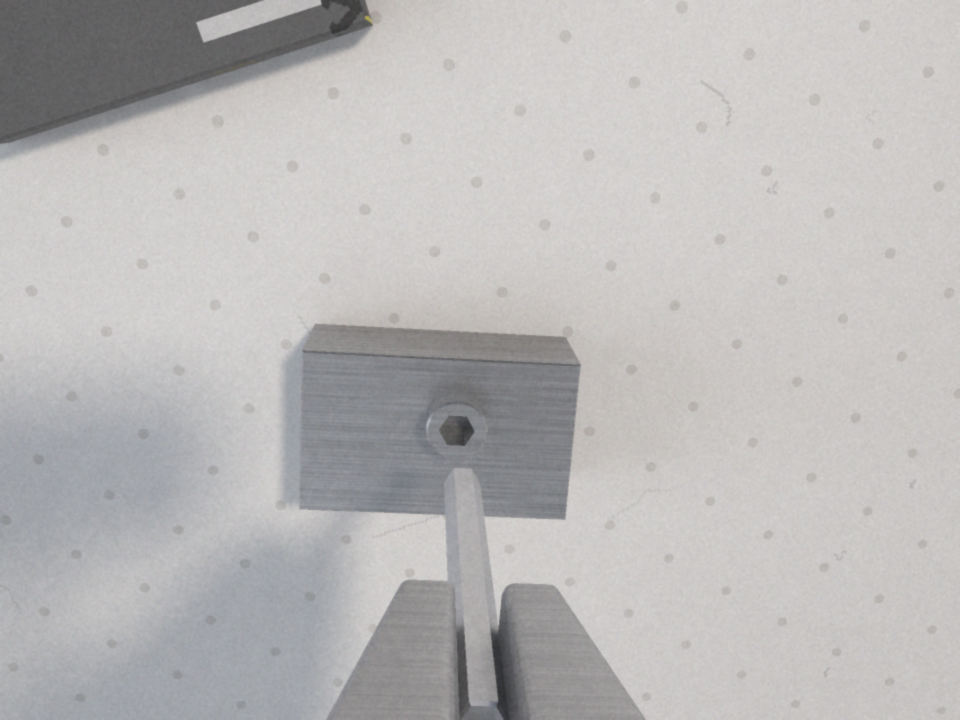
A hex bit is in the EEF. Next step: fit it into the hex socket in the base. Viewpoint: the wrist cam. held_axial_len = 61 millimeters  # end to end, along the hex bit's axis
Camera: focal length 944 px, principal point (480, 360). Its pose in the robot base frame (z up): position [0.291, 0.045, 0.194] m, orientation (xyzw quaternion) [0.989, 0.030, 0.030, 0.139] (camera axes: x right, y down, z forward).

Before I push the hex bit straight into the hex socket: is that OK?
Yes. It's lined up and straight, so guide it straight in.

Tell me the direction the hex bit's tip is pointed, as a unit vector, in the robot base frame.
[0.00, 0.00, -1.00]

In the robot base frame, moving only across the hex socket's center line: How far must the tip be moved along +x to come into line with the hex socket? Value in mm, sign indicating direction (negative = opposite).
-0.2

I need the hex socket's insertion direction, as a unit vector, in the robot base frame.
[0.00, 0.00, -1.00]
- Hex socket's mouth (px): (456, 430)
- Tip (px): (462, 482)
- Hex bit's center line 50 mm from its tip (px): (476, 661)
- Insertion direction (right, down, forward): [-0.05, -0.28, 0.96]
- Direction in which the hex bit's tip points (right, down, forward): [-0.05, -0.28, 0.96]
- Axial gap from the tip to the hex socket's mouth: 23.8 mm
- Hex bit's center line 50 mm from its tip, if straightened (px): (476, 661)
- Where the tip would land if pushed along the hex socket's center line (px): (457, 431)
